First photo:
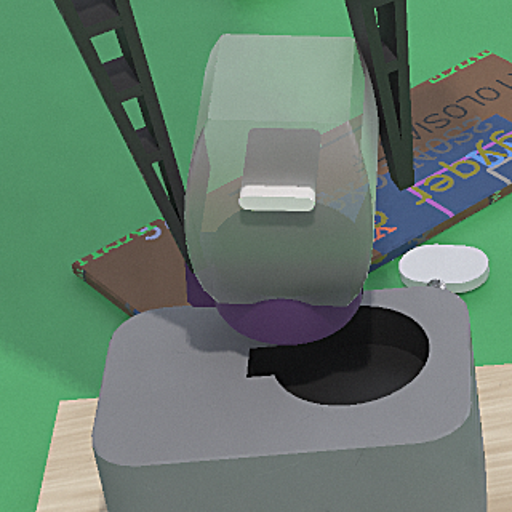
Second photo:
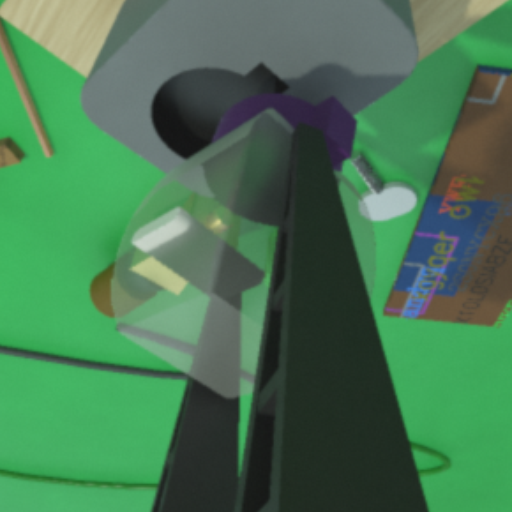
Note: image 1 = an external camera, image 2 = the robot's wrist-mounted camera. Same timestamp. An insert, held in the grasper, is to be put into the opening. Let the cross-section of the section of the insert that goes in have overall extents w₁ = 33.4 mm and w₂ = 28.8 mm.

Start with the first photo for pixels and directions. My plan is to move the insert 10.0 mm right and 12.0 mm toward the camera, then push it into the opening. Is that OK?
No. Tilt the insert's back end 6 degrees left and 5 degrees away from the camera, pivoting on its tip. Then make that move, and push it straight in.
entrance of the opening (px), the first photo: (350, 354)
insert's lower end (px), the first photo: (288, 296)
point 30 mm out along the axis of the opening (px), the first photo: (331, 225)
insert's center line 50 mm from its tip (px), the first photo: (283, 86)
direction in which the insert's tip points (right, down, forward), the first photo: [-0.03, 0.80, 0.60]
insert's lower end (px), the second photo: (281, 142)
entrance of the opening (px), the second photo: (216, 121)
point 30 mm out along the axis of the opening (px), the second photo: (196, 218)
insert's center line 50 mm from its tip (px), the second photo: (223, 340)
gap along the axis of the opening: 7.0 mm
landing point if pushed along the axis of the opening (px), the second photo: (283, 122)
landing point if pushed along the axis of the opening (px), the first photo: (293, 325)
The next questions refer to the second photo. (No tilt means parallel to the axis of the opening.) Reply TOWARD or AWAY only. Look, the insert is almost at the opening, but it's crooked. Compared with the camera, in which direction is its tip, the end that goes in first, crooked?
TOWARD
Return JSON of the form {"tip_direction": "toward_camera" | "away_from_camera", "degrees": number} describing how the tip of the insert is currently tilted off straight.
{"tip_direction": "toward_camera", "degrees": 3}
